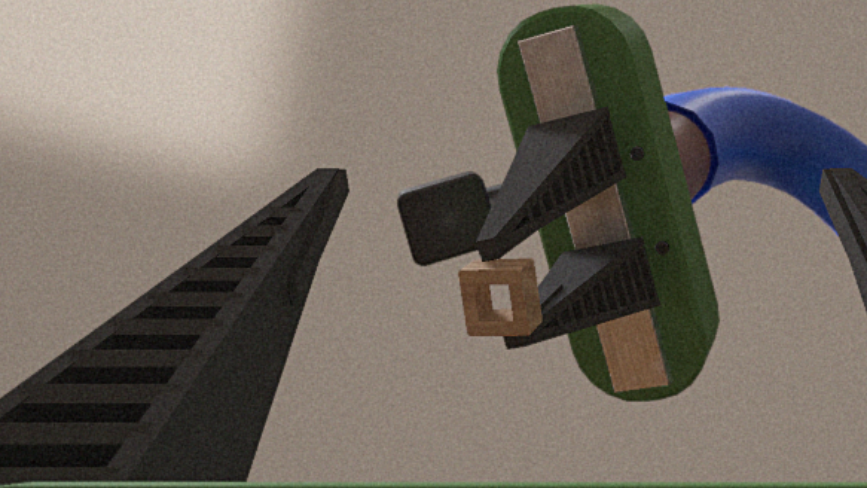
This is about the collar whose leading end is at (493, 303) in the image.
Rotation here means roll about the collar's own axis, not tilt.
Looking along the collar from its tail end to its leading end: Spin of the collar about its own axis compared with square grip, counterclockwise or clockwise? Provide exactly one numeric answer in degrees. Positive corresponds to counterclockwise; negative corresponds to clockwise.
8
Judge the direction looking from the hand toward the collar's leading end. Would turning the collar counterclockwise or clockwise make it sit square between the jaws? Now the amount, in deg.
Clockwise, 8 degrees
